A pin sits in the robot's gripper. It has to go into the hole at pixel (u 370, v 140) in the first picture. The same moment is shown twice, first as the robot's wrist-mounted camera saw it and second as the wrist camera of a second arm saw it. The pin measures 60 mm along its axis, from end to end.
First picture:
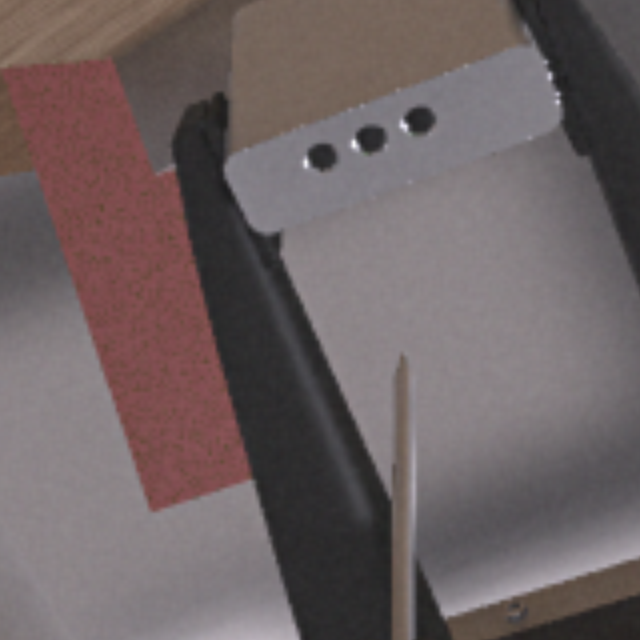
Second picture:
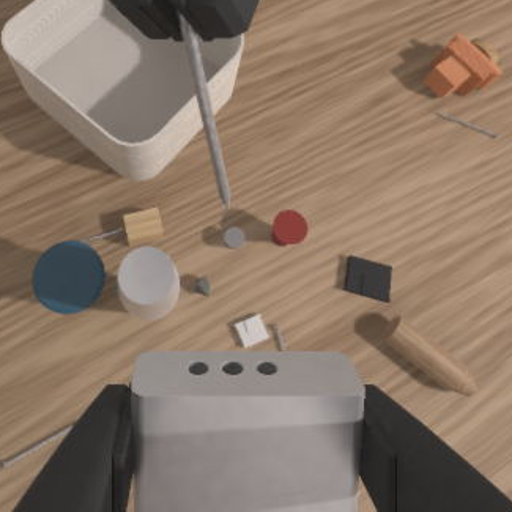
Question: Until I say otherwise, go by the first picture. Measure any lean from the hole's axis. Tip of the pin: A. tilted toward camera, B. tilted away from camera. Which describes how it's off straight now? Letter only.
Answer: A
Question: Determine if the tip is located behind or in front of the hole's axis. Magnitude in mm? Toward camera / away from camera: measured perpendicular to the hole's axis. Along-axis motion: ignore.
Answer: behind, 8 mm
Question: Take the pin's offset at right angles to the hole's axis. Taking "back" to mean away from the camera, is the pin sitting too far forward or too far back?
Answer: too far back
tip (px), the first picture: [403, 352]
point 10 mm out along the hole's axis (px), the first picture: [376, 170]
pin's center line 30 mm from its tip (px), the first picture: [402, 589]
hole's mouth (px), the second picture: [232, 367]
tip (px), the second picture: [228, 209]
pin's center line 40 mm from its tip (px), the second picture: [187, 28]
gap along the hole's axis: 43 mm
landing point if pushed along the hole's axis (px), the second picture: [225, 389]
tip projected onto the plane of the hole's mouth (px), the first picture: [375, 185]
